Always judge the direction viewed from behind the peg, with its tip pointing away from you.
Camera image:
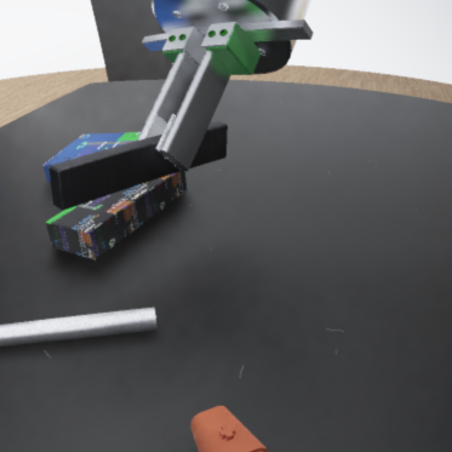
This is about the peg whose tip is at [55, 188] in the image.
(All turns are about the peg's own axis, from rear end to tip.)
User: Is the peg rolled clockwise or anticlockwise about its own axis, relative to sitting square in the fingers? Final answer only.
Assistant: anticlockwise
